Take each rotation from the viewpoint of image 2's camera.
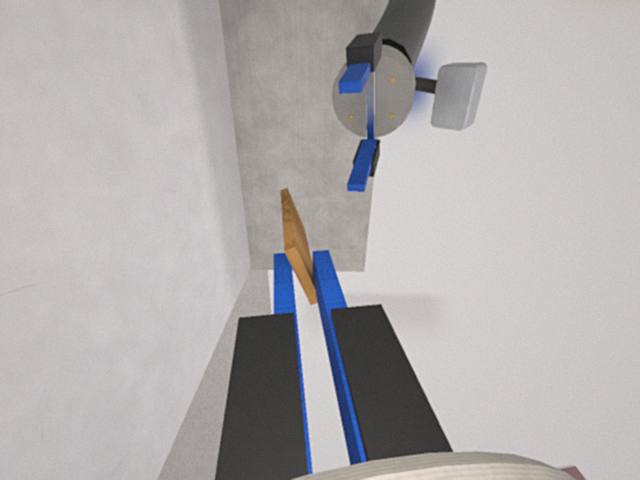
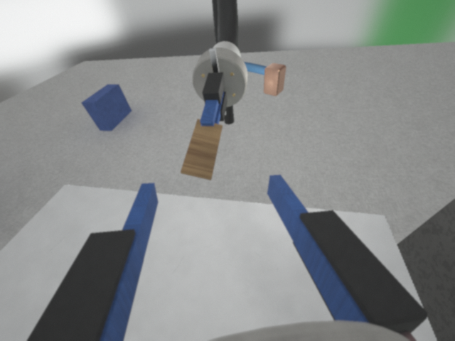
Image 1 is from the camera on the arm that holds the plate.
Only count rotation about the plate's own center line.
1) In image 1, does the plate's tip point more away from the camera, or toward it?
Away

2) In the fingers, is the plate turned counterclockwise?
No

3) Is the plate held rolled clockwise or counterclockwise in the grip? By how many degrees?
20 deg clockwise

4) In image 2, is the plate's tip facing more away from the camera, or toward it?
Toward
